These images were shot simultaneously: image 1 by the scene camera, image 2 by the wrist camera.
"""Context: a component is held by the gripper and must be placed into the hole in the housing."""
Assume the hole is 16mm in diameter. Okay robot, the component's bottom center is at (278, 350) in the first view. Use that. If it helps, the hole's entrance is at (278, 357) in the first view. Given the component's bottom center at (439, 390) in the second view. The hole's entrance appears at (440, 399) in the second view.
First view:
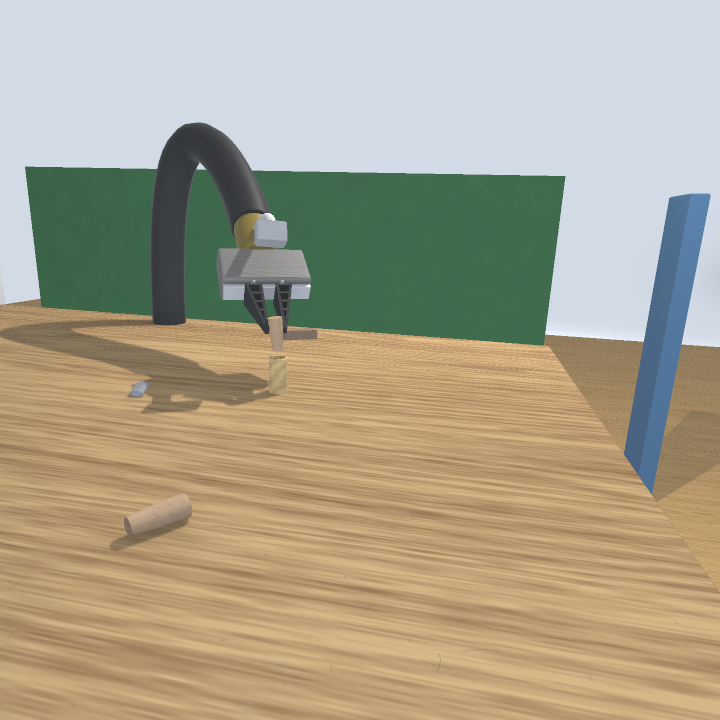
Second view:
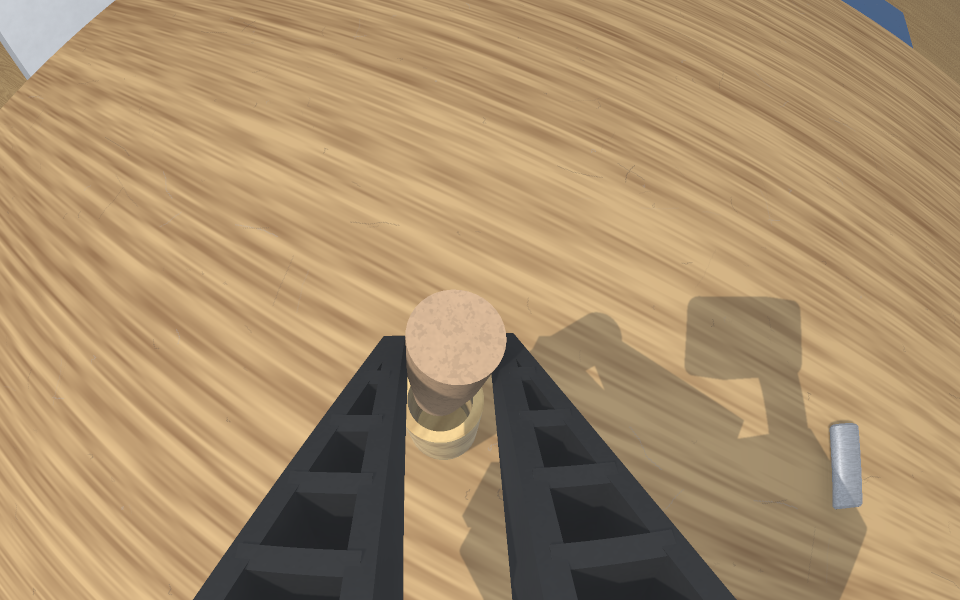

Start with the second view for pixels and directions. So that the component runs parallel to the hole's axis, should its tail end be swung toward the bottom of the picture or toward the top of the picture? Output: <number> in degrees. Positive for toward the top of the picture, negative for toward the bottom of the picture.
0

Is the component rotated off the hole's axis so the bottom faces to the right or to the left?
left

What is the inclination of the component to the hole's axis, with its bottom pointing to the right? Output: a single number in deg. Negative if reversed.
-6

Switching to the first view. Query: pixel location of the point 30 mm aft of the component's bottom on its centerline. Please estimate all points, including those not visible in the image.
(275, 324)

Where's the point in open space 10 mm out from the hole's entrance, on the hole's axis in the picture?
(278, 348)

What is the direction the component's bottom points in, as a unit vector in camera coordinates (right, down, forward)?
[0.06, 0.96, 0.28]

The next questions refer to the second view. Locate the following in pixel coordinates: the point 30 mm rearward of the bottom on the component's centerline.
(451, 350)

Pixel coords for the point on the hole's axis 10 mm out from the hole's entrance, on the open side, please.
(439, 389)

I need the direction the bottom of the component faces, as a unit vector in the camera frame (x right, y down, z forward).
[-0.14, 0.40, 0.90]

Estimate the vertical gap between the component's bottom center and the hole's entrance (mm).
8.6 mm

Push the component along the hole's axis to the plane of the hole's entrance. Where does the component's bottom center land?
(439, 399)

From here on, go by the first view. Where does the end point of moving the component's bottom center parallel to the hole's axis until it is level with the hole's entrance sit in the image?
(278, 357)
